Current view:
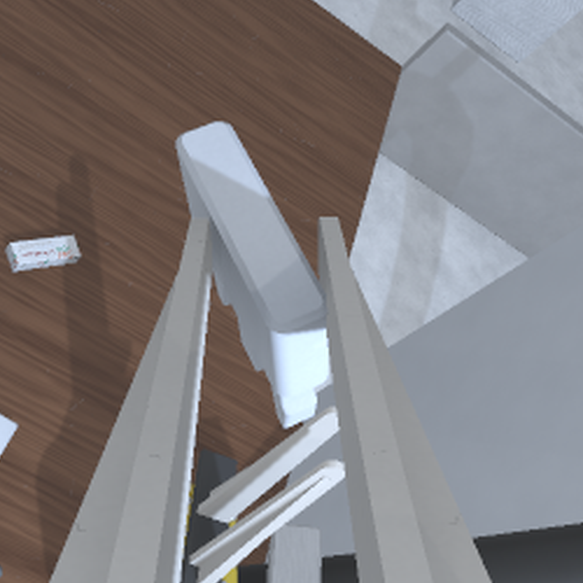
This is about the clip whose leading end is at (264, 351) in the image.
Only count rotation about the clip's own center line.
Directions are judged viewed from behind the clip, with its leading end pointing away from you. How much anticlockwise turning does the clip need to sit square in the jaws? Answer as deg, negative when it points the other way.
-23

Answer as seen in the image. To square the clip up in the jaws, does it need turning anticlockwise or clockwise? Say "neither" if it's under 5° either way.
Clockwise

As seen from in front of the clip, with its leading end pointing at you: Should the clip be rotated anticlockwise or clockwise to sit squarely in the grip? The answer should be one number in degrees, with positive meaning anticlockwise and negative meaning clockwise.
23
